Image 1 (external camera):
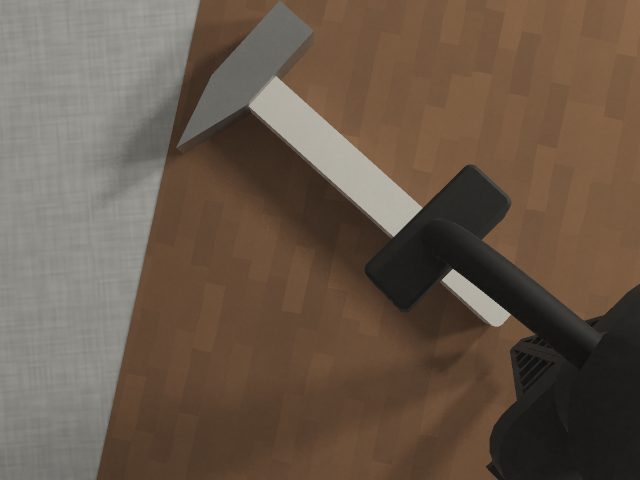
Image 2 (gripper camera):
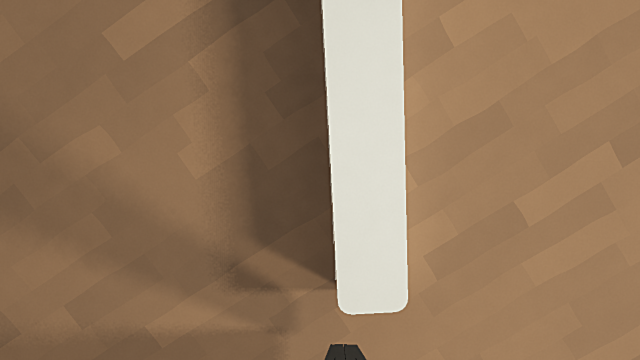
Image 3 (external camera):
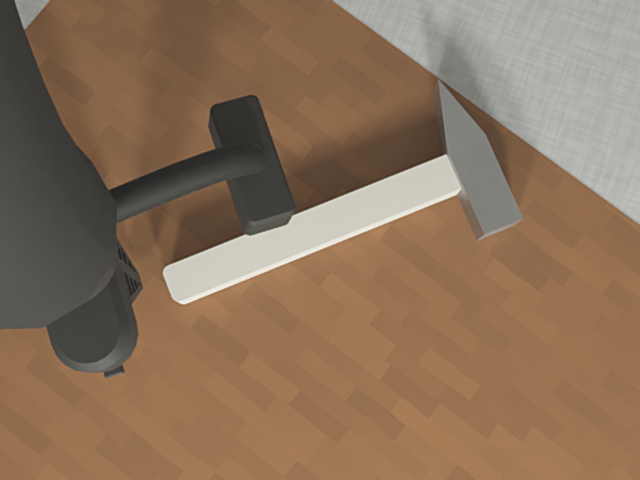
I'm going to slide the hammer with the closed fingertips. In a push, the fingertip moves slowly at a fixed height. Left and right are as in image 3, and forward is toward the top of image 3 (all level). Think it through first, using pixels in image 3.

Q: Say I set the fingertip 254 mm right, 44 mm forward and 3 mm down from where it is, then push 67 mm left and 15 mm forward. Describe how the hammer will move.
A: Center of mass: (455, 177)
Path: (543, 213) to (434, 189)
Looking along the push, its line passes 10 mm left of the center of mass.
Pushing on the left turns it clockwise.
Answer: It slides, and turns clockwise by about 30° (seen from above).
